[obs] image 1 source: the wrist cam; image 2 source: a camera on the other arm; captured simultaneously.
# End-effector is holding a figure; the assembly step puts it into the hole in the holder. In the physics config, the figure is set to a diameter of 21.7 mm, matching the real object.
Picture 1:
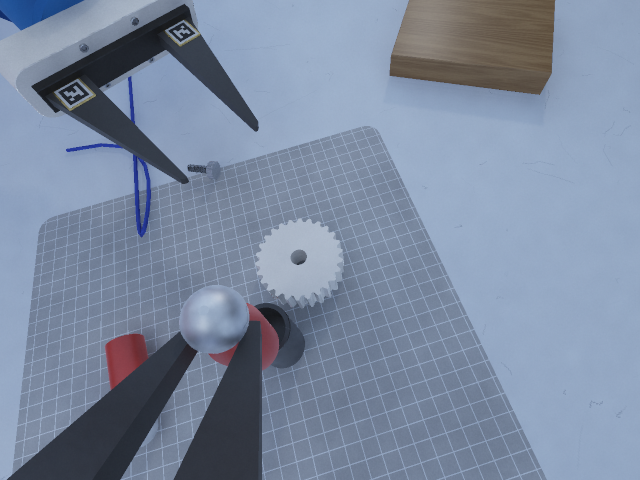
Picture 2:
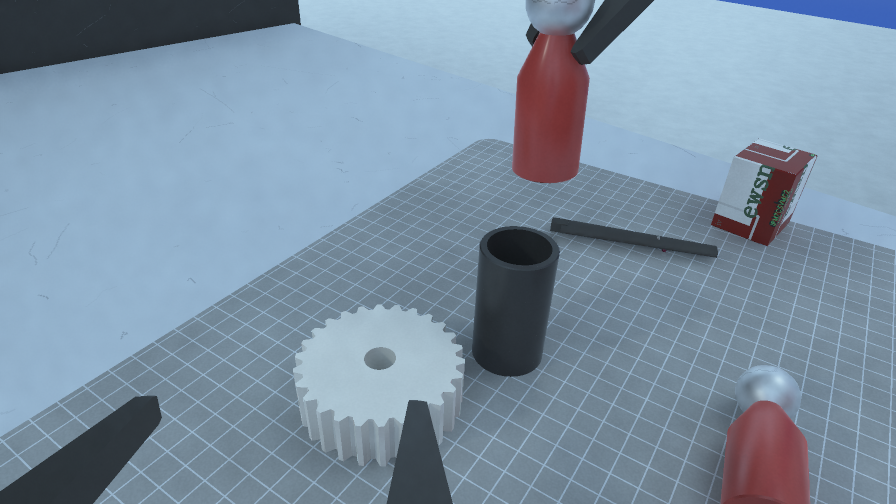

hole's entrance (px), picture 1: x=263, y=329
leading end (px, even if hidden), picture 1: x=253, y=345
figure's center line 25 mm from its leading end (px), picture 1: x=238, y=335
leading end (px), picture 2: x=544, y=170
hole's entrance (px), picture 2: x=519, y=246
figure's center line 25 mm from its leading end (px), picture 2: x=551, y=94
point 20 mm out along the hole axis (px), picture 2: x=525, y=194
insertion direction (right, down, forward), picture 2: [-0.03, 0.82, 0.57]
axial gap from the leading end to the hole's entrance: 23.9 mm
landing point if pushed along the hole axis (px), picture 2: x=536, y=231
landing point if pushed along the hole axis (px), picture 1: x=267, y=353
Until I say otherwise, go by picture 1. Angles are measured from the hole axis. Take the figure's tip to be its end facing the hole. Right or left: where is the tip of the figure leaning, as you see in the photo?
left
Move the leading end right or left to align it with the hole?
left
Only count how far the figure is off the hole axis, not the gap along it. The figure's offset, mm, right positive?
3.0 mm
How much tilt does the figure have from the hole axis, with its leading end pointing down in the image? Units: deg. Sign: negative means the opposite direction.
0
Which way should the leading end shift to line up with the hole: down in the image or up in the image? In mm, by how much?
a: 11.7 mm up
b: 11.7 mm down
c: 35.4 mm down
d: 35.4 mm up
a
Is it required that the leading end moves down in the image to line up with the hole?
no
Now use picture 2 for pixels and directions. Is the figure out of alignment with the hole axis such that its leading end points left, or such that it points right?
right
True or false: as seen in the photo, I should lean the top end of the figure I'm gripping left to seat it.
False
